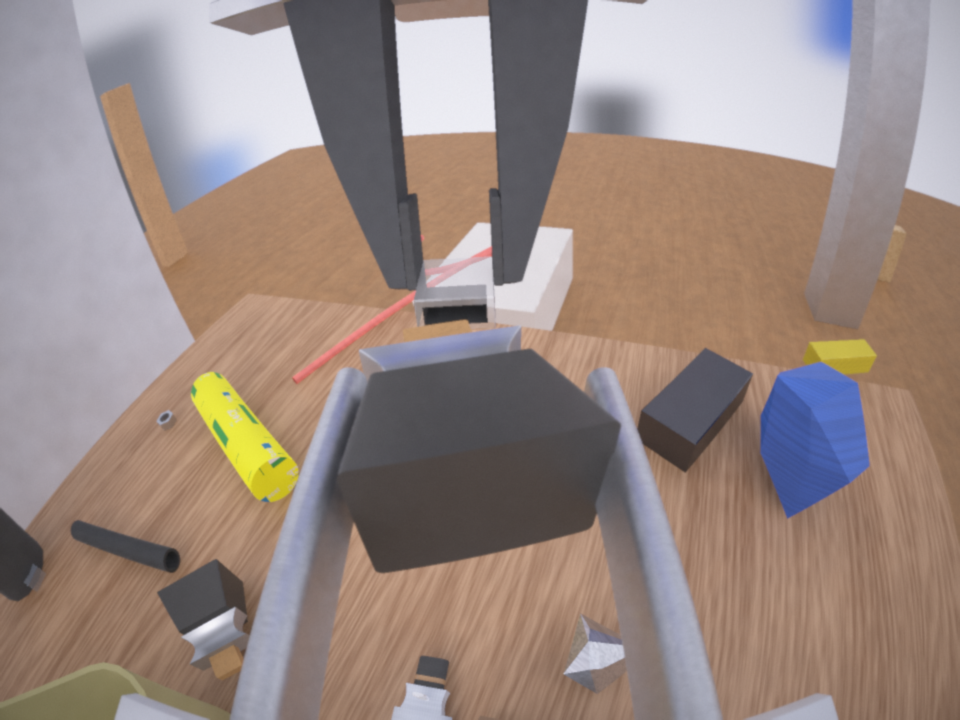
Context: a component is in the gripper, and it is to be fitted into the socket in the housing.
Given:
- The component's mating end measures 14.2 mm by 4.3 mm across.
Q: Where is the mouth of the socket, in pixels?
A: (455, 315)
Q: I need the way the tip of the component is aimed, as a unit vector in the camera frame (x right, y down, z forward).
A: [-0.22, -0.58, 0.78]
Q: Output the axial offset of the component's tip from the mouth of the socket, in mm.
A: 6.7
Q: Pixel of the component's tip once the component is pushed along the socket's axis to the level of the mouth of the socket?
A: (437, 317)
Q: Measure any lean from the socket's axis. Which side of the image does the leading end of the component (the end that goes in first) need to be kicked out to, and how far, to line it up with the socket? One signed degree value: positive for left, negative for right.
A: -13°
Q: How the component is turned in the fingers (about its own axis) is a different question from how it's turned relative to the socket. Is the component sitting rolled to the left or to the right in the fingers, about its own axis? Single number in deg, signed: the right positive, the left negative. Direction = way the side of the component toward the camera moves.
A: -2
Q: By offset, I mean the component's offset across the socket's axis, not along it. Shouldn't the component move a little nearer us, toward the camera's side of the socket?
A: Yes
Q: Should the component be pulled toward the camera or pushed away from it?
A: pulled
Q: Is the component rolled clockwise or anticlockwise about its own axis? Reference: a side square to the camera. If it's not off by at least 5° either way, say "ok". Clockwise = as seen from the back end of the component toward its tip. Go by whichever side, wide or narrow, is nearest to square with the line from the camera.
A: clockwise
